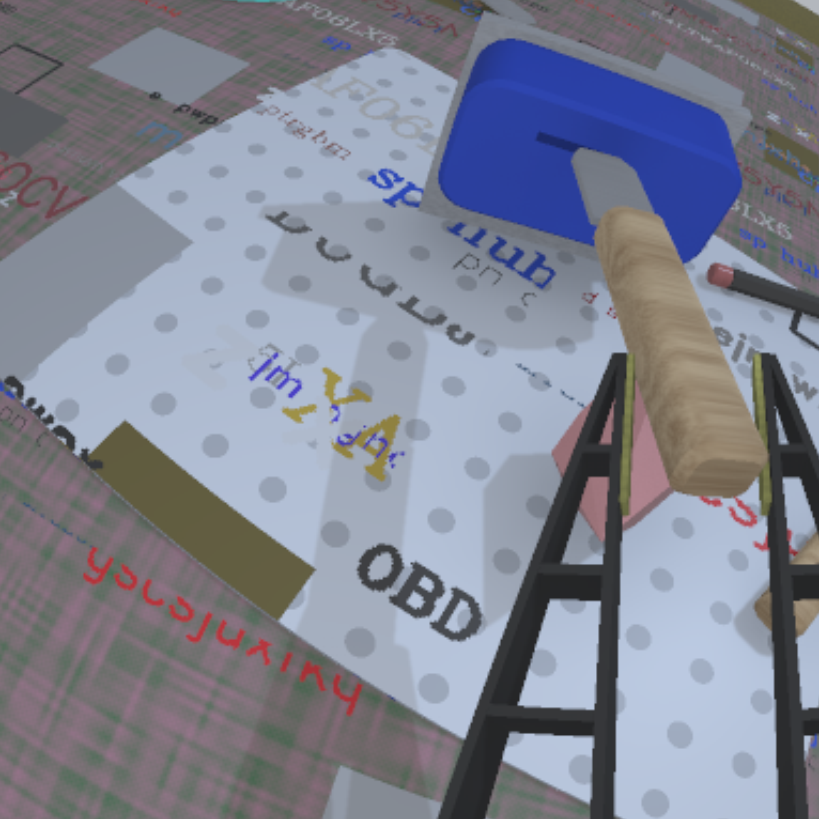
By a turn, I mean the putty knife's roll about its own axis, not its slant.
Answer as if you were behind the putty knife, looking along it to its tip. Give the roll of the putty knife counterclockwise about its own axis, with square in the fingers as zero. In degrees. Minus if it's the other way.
-25
